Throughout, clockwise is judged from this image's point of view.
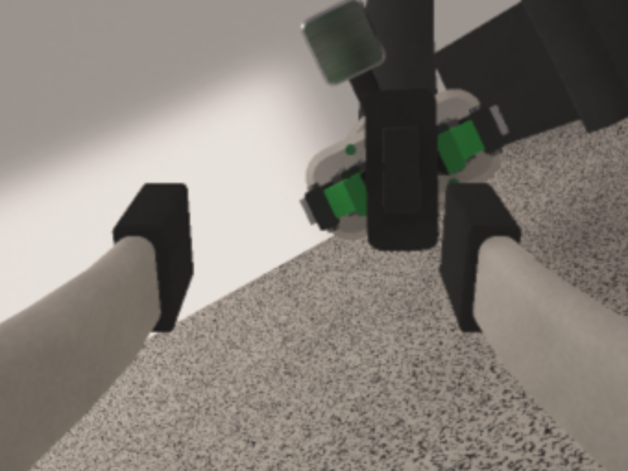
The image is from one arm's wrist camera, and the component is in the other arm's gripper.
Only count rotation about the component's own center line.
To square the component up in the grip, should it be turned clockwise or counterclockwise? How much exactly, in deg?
counterclockwise, 24.1 degrees
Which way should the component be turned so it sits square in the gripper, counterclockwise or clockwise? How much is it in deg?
counterclockwise, 24.1 degrees
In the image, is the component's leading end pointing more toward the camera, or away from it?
toward
